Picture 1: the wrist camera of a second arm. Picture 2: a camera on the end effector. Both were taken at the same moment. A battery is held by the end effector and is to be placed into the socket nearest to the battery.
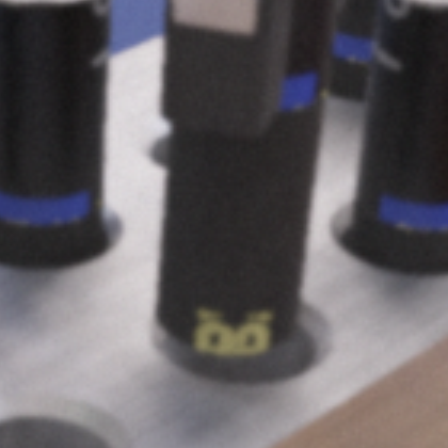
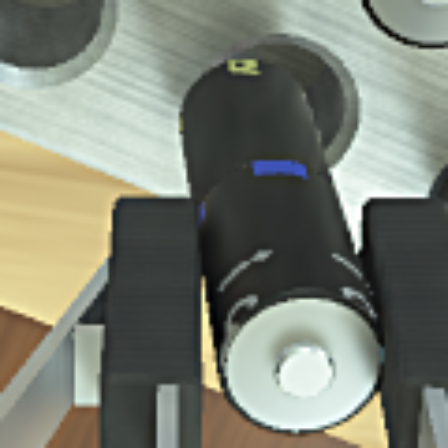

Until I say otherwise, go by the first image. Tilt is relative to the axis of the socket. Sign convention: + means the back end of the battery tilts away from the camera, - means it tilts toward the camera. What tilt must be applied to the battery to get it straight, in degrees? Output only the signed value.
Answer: -4
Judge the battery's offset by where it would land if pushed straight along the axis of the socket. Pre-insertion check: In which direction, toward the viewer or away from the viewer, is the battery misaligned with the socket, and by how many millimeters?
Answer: Toward the viewer, 3.3 mm
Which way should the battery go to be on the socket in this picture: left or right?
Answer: right
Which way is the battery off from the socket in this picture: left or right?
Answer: left
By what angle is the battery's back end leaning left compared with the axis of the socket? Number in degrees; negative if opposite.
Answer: -1
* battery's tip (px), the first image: (225, 320)
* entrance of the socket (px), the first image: (240, 332)
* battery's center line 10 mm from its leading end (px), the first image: (234, 229)
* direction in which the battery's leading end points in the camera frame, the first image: [-0.01, 0.84, 0.54]
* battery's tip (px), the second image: (244, 119)
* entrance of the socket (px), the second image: (275, 113)
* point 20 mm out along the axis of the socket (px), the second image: (284, 195)
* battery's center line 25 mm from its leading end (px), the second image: (269, 226)
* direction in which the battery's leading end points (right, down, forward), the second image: [-0.07, -0.46, 0.89]
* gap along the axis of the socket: 3.3 mm
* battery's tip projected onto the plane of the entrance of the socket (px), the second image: (243, 106)
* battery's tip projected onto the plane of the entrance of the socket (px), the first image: (223, 348)
